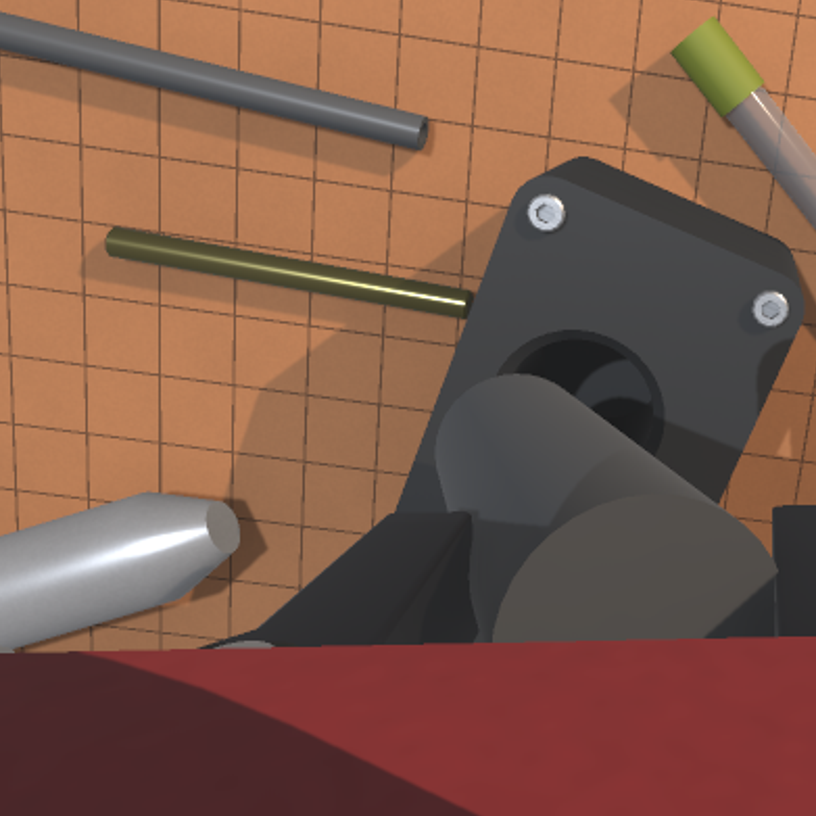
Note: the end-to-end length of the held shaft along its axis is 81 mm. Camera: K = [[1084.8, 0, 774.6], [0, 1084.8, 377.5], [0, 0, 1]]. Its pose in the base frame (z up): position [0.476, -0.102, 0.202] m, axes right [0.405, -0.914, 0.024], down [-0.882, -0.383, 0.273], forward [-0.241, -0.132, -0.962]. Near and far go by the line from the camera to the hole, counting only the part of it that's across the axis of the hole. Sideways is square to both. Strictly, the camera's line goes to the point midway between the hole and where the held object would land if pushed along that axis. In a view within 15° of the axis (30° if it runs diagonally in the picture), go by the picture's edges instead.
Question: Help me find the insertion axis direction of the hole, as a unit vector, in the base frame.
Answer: [0.00, 0.00, -1.00]
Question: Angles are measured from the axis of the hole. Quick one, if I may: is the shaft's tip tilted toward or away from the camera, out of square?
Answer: Away
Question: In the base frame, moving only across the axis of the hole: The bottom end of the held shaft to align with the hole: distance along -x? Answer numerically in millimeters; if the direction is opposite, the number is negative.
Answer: -1.8
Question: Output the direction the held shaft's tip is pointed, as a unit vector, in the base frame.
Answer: [-0.27, 0.23, -0.94]
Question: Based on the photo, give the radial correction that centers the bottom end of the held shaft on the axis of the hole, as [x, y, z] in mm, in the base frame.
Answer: [1.8, -5.6, 0.0]
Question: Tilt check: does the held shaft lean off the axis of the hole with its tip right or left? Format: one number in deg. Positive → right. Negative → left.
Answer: -11
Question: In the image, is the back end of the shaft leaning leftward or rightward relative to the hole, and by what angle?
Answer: Rightward, 11°
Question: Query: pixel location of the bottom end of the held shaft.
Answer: (515, 450)
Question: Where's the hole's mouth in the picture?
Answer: (576, 415)
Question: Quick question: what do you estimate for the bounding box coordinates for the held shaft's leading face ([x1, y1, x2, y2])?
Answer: [435, 374, 592, 526]
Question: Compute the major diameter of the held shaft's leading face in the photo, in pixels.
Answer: 159 px
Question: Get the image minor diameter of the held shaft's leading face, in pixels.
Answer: 150 px
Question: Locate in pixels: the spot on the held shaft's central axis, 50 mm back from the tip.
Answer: (574, 537)
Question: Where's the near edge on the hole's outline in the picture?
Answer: (611, 352)
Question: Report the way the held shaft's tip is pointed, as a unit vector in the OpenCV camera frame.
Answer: [-0.34, -0.11, 0.93]
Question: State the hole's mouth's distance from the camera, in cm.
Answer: 17.5 cm
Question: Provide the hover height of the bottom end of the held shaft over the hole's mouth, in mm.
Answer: 18.0 mm
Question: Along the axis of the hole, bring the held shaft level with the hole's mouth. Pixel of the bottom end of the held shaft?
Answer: (539, 412)
